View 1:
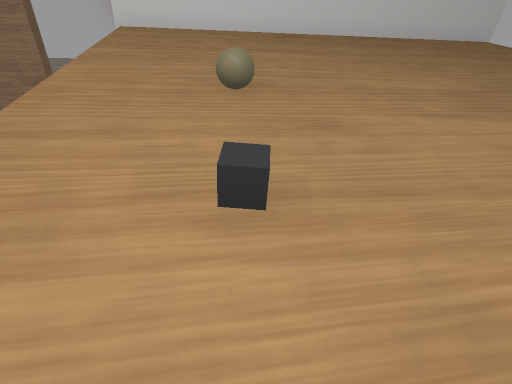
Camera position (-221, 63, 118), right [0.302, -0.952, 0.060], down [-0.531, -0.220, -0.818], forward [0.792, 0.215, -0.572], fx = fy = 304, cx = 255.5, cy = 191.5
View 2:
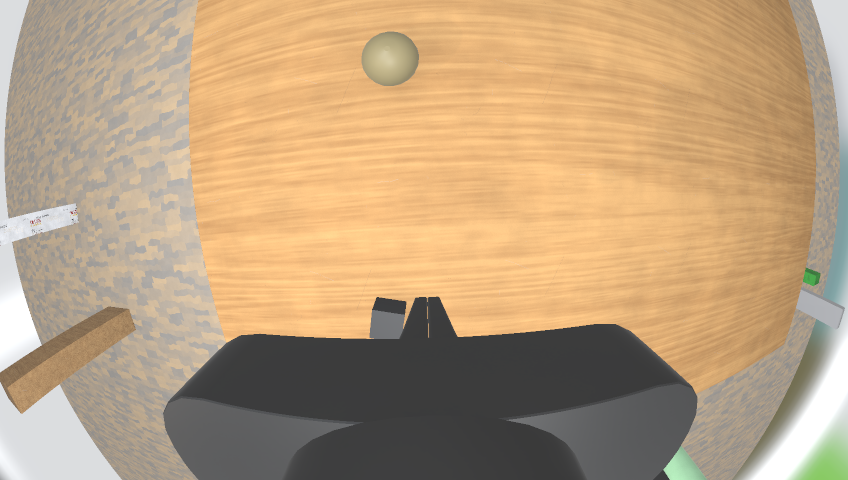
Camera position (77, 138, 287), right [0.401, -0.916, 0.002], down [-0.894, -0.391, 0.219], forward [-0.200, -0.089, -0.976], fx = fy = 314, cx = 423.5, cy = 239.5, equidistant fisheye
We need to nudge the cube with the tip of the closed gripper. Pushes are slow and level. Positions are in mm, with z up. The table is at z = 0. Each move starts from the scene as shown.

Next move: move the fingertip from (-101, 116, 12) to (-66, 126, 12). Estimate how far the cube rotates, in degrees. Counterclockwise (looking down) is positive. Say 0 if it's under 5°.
-34

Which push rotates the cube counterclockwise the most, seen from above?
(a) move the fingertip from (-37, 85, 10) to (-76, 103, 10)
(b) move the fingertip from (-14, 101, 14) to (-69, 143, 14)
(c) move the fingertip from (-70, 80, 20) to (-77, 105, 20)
(b)

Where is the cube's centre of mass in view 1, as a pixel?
(244, 175)

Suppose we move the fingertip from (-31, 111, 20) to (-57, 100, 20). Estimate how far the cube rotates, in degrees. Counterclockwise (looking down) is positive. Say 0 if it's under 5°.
-33

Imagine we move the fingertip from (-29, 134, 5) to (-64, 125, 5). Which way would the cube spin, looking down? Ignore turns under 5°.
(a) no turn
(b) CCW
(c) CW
b
